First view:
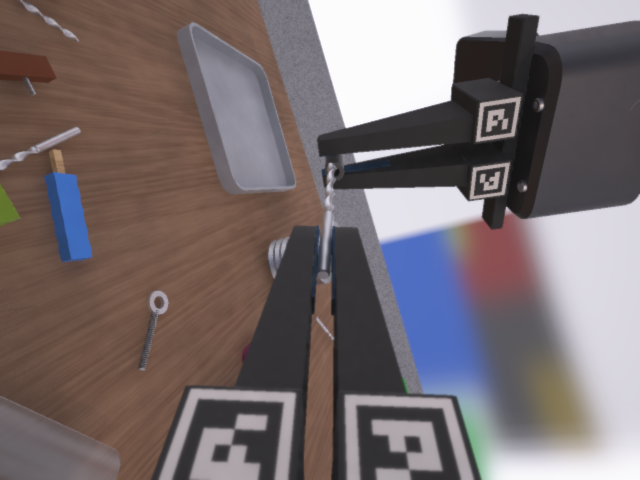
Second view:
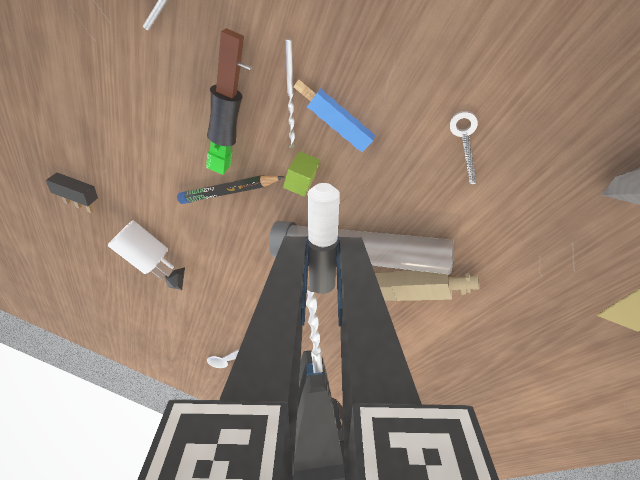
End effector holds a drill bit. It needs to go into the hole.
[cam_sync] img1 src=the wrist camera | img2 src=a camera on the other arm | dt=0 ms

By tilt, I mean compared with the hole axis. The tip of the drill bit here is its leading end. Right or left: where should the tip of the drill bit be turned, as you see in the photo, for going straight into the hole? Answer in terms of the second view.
right

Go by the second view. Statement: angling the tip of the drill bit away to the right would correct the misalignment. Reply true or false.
true

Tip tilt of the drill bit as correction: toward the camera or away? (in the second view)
As correction, the tip should be tilted 3° away from the camera.

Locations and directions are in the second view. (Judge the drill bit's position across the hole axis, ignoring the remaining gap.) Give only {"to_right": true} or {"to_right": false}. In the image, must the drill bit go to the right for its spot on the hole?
{"to_right": true}
